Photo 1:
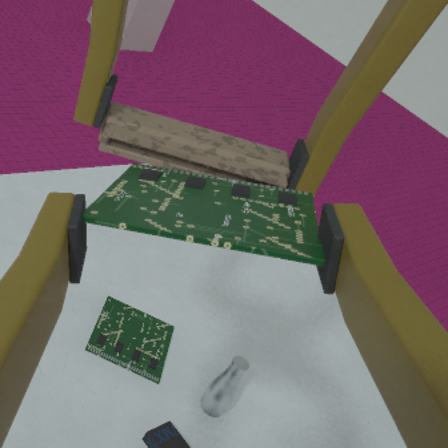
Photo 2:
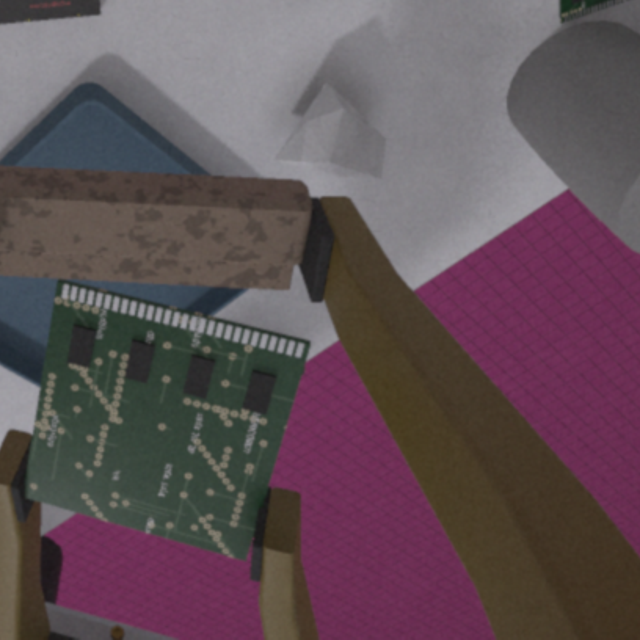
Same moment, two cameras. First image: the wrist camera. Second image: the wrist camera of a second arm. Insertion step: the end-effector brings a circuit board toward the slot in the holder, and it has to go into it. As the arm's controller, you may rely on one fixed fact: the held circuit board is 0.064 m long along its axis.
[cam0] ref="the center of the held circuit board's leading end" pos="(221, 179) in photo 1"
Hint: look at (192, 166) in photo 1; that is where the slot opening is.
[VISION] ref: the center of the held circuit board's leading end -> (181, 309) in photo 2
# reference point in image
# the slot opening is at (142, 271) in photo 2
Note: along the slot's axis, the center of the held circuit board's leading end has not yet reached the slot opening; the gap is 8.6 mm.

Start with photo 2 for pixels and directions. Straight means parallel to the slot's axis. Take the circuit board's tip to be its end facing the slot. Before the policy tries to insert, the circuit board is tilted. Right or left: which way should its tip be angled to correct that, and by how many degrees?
Left, 7 degrees

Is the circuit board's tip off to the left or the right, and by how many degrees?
The right, 7°

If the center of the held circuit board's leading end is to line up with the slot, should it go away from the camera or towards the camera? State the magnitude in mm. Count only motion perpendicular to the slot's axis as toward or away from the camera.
Away, 2.1 mm

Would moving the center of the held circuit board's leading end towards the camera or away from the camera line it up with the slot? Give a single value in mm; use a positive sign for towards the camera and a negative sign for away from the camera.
-2.1

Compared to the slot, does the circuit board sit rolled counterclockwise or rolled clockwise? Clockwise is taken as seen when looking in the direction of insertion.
Counterclockwise

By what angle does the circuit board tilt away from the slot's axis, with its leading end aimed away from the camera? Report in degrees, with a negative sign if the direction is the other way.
13

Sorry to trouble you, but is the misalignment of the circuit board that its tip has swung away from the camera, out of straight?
Yes
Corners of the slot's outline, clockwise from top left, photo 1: (108, 138), (278, 187), (275, 194), (107, 145)
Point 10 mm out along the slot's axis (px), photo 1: (190, 180)
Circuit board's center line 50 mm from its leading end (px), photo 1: (204, 223)
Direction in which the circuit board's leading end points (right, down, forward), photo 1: [0.18, -0.22, 0.96]
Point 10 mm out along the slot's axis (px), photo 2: (140, 304)
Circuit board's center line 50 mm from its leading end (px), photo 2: (142, 482)
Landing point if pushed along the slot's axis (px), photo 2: (184, 281)
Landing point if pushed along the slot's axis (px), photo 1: (221, 167)

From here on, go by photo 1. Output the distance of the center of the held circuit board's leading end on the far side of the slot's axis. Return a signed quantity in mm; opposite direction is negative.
-0.4

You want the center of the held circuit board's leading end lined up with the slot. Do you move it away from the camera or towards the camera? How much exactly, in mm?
Away, 0.4 mm

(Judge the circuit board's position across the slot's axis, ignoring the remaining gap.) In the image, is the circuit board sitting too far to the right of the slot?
Yes
